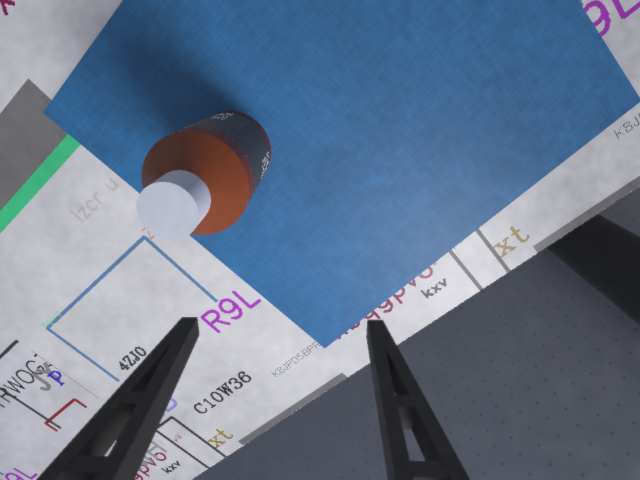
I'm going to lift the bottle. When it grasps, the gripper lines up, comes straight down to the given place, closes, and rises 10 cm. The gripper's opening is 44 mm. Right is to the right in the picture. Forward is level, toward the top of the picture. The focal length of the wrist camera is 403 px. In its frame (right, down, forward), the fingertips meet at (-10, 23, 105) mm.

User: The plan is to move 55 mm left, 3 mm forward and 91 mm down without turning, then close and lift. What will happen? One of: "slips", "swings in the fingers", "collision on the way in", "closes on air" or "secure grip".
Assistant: secure grip

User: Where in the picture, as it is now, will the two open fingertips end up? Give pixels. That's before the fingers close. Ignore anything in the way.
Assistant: (136, 203) and (230, 204)

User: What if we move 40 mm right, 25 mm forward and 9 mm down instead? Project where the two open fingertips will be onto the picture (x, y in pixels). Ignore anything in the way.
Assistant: (353, 222) and (524, 225)

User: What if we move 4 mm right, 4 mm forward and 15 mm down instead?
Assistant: (224, 284) and (376, 286)
